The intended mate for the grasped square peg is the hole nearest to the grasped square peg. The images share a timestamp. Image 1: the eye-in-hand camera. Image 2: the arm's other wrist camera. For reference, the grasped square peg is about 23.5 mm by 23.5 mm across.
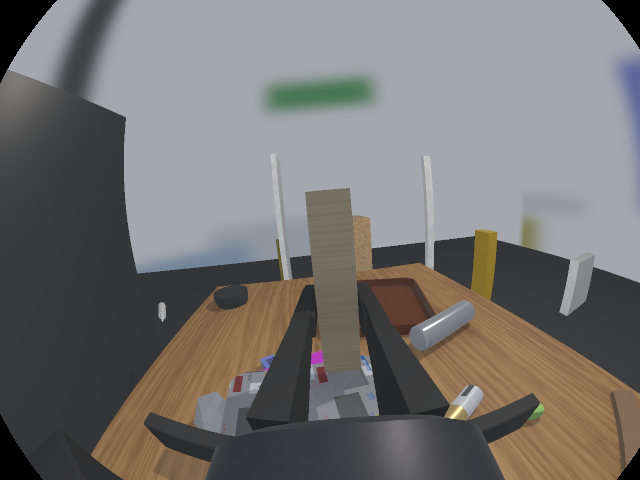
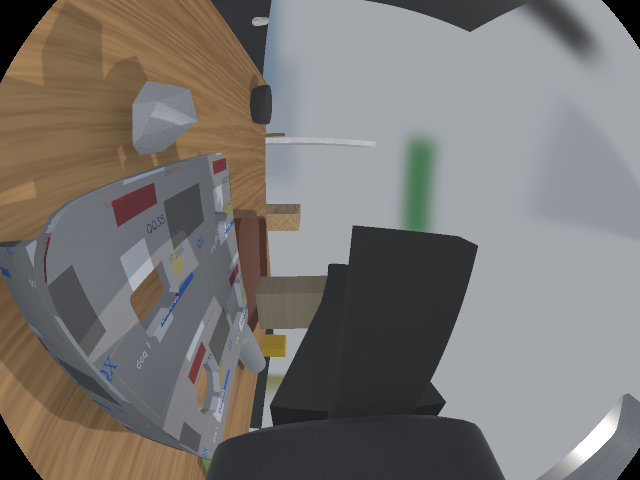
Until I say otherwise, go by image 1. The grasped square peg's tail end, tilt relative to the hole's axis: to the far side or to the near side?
Far side
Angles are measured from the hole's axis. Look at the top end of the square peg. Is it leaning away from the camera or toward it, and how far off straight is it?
Away from the camera, 3.0 degrees
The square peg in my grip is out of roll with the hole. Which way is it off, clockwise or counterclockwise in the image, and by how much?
Clockwise, by 10.9°.
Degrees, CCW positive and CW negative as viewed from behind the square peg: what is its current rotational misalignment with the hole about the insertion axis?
-10.9°
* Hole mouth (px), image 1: (347, 376)
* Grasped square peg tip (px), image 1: (342, 360)
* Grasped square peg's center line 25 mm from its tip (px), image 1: (339, 330)
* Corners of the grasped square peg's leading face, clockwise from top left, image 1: (325, 352), (357, 350), (360, 369), (324, 372)
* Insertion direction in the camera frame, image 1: [0.08, 0.98, 0.20]
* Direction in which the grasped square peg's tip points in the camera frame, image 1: [0.09, 0.98, 0.15]
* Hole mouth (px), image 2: (236, 305)
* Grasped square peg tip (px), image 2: (260, 302)
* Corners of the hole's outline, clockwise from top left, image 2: (237, 276), (243, 307), (235, 334), (226, 302)
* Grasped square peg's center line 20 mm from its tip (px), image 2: (293, 301)
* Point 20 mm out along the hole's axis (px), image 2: (267, 306)
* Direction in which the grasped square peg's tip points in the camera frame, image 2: [-0.99, 0.01, -0.14]
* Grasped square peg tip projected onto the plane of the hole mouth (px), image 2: (235, 301)
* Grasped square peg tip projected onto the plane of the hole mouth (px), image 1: (343, 377)
